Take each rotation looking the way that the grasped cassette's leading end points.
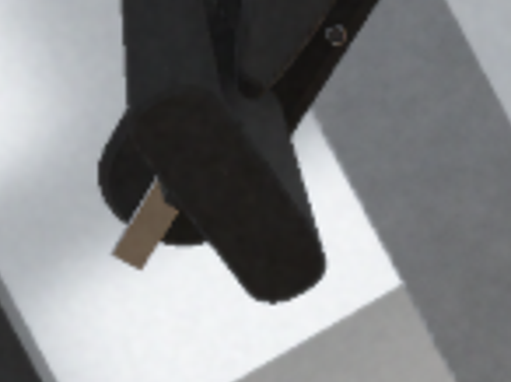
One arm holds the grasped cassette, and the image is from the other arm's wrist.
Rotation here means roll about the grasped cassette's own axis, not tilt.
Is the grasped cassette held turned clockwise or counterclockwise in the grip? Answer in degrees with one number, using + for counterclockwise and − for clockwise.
+32
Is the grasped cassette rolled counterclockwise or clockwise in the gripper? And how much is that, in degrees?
Counterclockwise, 32°
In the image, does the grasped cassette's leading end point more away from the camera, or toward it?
Toward
